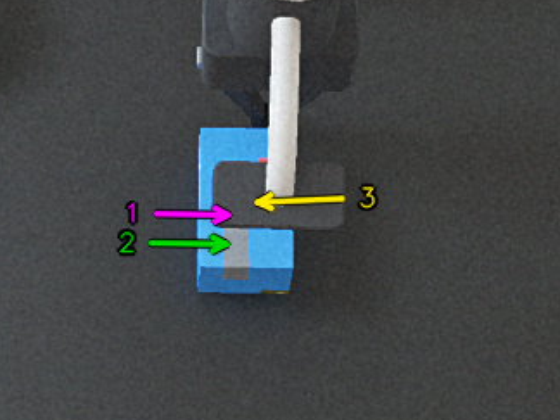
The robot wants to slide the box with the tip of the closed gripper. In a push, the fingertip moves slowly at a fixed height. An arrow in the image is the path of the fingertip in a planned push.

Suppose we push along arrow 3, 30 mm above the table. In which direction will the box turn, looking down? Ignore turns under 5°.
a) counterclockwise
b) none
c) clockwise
b
